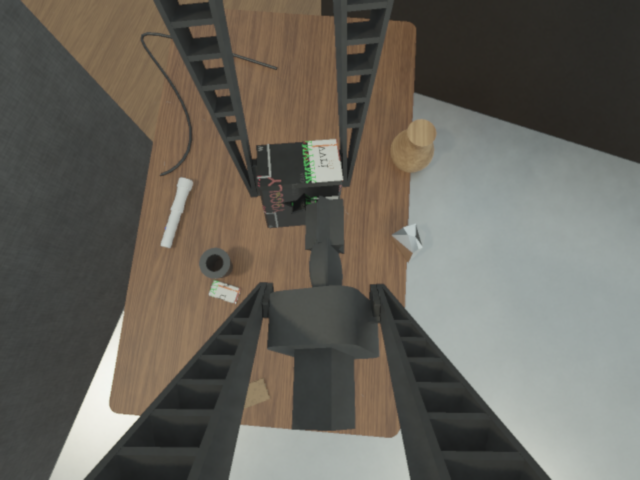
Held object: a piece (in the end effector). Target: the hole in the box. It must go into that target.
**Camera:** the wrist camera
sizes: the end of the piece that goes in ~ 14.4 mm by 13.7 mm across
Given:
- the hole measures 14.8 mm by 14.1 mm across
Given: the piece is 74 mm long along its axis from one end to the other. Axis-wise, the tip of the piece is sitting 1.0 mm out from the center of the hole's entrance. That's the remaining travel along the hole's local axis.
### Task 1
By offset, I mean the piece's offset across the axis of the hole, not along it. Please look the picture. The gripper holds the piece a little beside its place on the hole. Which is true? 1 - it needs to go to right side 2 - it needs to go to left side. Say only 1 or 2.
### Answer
2
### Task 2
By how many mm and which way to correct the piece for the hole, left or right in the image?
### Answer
8 mm left
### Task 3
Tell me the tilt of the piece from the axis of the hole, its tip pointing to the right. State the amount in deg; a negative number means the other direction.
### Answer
7
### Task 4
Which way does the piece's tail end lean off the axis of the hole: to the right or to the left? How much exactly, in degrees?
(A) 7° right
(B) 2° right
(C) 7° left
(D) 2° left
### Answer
C
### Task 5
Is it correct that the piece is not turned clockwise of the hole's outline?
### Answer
Yes
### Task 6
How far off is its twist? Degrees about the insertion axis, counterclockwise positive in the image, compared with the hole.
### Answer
+23
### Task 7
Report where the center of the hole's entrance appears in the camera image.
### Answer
[304, 204]
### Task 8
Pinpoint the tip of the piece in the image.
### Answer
[326, 204]
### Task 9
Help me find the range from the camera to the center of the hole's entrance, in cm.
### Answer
15.3 cm
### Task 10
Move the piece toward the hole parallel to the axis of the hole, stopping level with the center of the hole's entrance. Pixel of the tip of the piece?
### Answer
[326, 202]
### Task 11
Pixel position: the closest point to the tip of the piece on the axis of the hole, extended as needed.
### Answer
[304, 207]
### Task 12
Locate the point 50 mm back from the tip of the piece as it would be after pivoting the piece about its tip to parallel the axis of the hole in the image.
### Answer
[344, 344]
